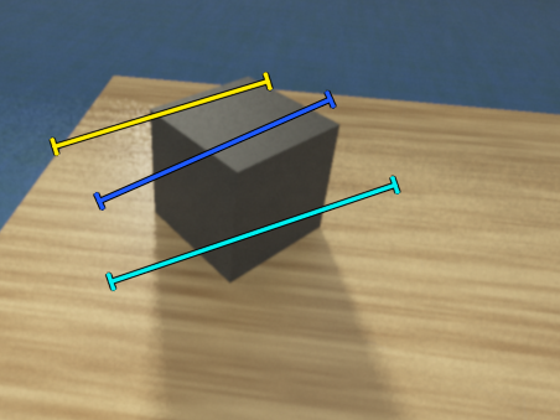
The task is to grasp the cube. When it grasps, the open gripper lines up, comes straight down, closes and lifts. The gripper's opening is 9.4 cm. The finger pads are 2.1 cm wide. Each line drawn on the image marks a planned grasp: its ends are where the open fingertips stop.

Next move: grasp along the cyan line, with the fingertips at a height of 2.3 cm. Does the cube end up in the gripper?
No
